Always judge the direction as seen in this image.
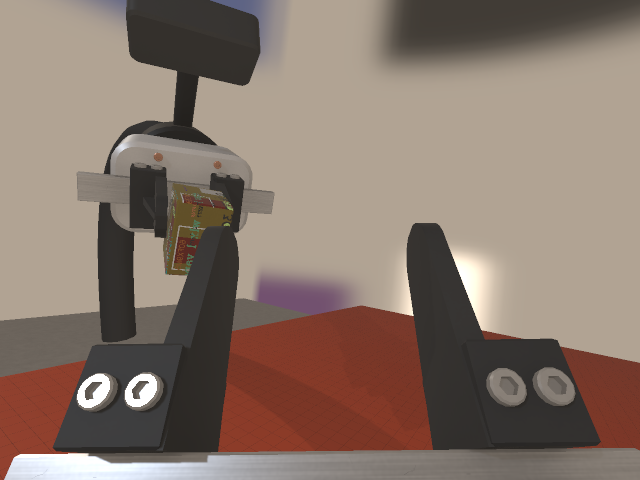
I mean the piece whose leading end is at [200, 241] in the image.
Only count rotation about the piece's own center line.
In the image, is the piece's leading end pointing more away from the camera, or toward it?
Toward
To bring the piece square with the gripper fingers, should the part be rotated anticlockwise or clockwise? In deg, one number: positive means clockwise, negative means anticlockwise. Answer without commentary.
-5.2
